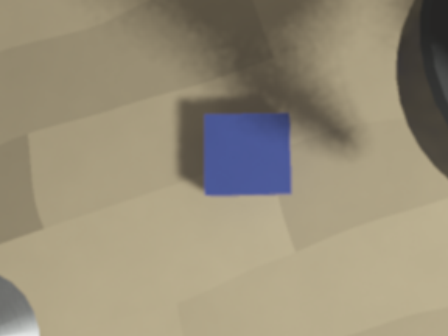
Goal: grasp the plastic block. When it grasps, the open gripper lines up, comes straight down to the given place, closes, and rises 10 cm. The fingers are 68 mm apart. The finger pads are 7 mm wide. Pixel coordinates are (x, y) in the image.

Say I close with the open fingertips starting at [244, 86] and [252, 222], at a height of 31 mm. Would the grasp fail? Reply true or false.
false
